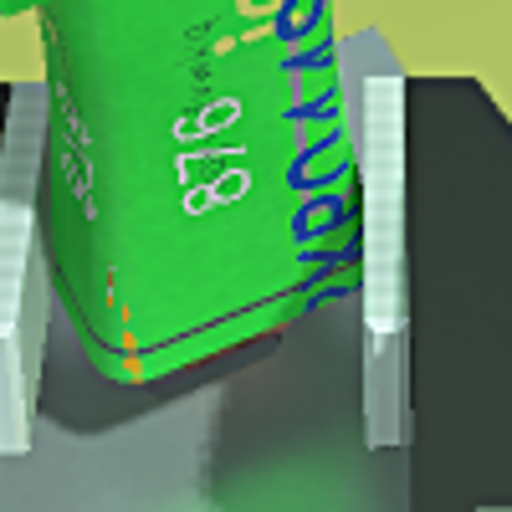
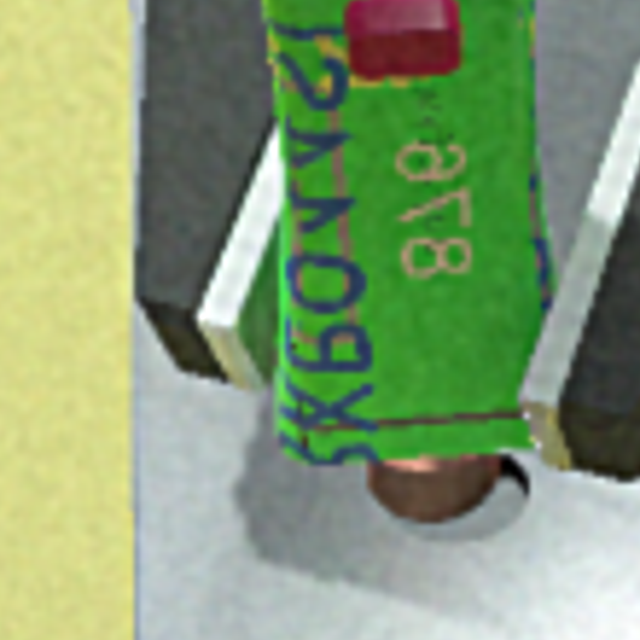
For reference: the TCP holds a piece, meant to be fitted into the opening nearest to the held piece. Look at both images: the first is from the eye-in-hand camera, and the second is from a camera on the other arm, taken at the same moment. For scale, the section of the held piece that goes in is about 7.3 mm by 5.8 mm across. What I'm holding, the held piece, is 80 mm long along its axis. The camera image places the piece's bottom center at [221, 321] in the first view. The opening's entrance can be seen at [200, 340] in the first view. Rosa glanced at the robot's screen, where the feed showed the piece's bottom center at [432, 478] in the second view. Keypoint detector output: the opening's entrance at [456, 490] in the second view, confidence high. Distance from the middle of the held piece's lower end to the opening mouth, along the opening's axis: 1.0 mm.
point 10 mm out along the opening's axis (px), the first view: [189, 243]
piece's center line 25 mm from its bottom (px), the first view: [191, 55]
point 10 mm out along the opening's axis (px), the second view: [447, 357]
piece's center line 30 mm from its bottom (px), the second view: [401, 37]
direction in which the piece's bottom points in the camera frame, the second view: [0.00, 0.68, 0.73]
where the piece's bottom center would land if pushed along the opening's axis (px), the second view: [433, 492]
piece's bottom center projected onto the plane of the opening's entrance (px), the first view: [222, 331]
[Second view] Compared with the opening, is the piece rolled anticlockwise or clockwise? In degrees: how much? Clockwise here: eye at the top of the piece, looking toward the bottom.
clockwise, 1°
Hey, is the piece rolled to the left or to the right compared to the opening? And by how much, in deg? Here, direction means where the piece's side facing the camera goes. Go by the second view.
left, 1°
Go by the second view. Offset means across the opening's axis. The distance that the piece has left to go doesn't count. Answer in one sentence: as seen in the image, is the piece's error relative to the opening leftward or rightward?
Its error is leftward.
